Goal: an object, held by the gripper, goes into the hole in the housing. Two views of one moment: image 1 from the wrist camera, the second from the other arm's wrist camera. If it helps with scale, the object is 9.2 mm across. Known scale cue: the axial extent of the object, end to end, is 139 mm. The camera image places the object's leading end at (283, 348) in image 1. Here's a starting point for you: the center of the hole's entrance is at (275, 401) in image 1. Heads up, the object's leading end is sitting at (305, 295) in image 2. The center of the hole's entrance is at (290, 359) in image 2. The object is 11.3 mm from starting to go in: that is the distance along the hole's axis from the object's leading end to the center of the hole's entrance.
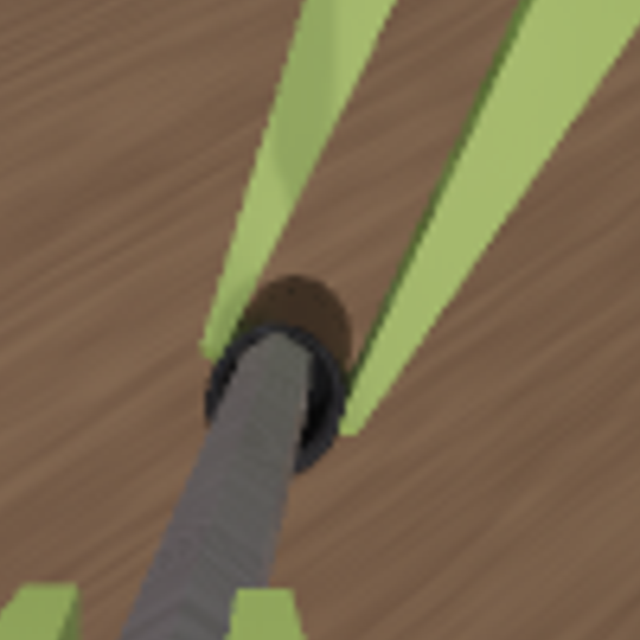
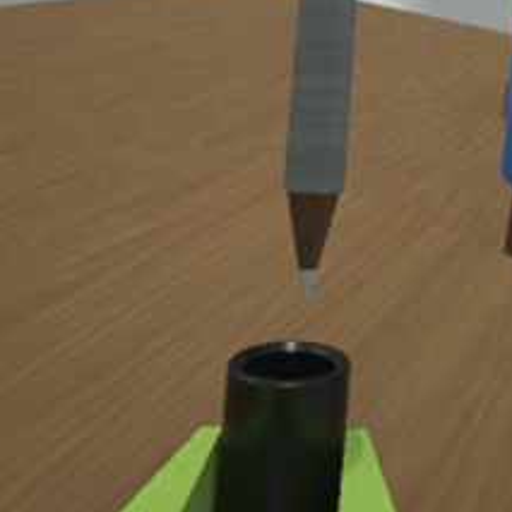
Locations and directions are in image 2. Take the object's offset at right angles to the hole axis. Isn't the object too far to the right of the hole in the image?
Yes

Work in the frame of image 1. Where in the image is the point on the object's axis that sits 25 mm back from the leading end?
(269, 394)

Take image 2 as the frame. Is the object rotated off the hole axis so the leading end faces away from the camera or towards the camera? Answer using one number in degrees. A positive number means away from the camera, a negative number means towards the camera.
0

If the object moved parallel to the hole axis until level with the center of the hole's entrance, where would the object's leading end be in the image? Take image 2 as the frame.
(299, 381)

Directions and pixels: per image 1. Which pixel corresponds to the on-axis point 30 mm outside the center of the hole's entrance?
(256, 464)

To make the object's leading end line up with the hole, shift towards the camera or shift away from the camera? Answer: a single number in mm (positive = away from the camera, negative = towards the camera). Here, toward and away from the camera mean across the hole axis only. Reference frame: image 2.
+8.5

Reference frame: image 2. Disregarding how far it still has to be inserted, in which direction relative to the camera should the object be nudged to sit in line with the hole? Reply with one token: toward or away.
away

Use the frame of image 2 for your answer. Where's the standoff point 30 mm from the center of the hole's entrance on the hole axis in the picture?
(305, 160)

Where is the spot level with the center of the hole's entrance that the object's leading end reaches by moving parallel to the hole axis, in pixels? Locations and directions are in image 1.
(289, 331)

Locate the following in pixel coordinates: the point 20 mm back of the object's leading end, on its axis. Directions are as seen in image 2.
(316, 154)
